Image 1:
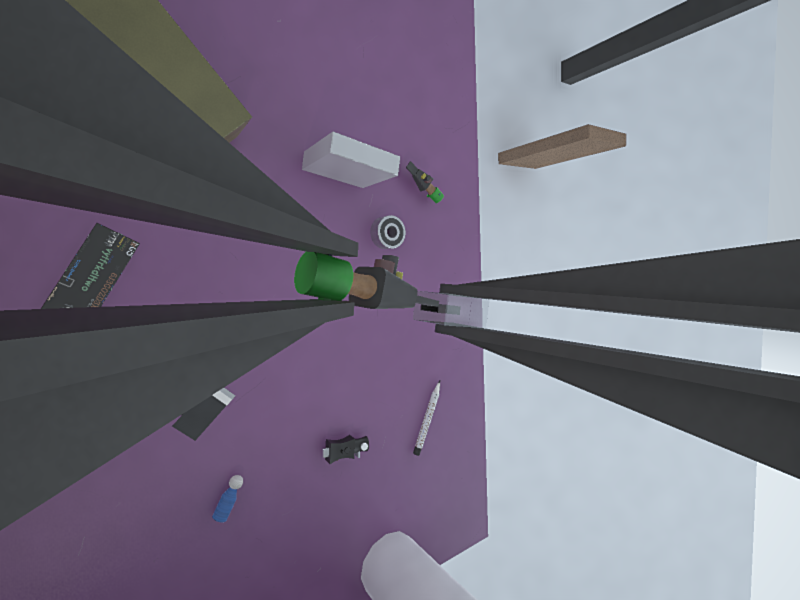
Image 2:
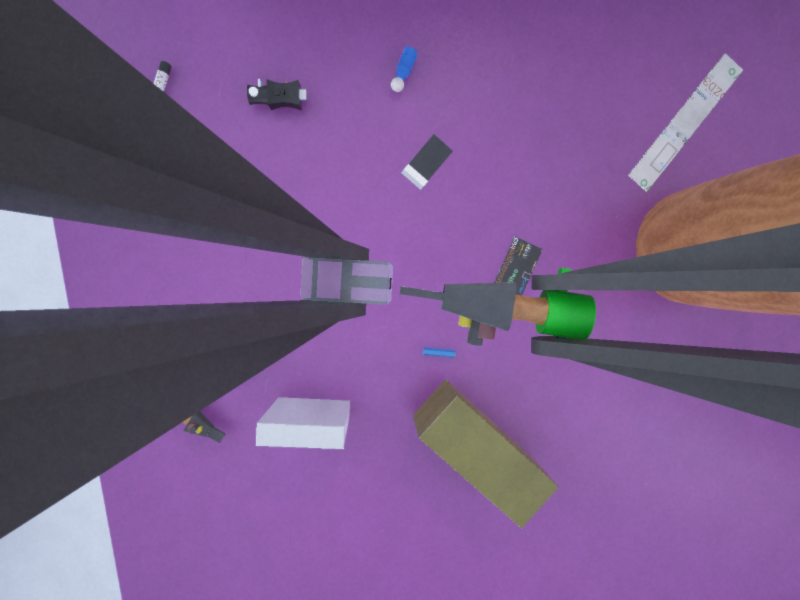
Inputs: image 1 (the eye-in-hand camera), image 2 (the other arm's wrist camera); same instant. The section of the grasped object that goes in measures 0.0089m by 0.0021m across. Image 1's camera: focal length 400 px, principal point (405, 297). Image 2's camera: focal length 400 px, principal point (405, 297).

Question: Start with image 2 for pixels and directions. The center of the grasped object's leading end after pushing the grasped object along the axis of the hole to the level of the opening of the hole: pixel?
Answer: (389, 289)
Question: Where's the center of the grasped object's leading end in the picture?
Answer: (401, 290)
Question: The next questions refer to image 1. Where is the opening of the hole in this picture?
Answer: (429, 307)
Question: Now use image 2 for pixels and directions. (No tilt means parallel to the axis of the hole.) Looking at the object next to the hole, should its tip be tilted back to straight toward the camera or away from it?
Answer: Its tip should be tilted back toward the camera.
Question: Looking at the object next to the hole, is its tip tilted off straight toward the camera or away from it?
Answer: Its tip is tilted off away from the camera.
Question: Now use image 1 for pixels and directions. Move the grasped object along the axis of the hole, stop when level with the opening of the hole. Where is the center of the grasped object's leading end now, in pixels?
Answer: (437, 303)
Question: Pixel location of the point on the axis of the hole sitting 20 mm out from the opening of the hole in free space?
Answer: (388, 302)
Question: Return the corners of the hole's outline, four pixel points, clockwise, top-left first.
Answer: (421, 301), (439, 303), (437, 312), (420, 310)
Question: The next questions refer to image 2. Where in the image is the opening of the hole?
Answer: (390, 283)
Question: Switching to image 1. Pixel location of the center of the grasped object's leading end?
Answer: (430, 302)
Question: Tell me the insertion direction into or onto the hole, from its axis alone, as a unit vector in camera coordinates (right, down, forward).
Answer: [0.76, 0.09, 0.64]
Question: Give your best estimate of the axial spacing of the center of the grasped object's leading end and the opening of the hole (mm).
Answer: 3.4 mm
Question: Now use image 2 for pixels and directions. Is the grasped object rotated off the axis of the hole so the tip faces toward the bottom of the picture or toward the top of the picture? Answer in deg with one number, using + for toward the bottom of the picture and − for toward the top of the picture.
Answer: -5.1
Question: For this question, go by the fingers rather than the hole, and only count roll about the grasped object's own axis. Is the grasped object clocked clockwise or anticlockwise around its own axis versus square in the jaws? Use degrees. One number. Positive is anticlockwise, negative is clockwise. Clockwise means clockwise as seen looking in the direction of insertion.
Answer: -0.3
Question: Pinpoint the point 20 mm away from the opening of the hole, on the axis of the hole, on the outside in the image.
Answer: (457, 287)
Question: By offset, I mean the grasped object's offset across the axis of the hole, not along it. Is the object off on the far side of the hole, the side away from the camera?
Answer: No
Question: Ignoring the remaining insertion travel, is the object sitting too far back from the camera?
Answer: No.
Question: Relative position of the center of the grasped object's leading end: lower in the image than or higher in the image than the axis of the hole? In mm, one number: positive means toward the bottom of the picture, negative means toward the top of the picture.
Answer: 1.8
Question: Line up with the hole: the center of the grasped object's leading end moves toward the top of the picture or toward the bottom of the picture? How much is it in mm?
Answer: up, 1.8 mm
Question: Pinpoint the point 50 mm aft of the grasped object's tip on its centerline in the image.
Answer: (576, 316)
